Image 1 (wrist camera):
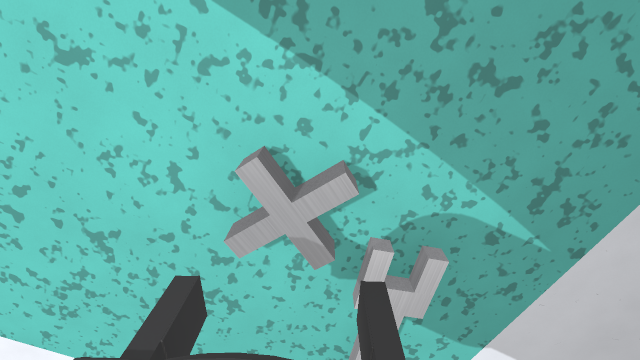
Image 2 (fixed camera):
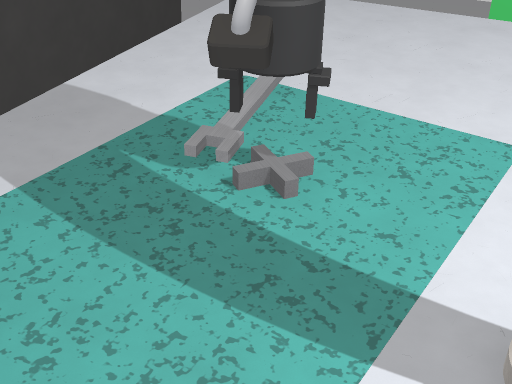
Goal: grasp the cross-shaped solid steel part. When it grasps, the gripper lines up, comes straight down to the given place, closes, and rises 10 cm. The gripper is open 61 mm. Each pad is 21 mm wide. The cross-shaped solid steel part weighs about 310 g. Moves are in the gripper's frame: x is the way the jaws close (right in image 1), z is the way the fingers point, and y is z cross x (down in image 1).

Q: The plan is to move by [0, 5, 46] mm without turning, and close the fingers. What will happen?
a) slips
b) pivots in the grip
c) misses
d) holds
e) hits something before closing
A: c

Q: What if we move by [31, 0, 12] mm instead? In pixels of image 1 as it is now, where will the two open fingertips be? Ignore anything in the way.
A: [285, 276] and [426, 280]

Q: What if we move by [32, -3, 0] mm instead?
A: [285, 292] and [442, 296]

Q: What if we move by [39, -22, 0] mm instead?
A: [304, 254] and [472, 259]

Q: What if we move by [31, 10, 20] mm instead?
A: [289, 280] and [418, 284]
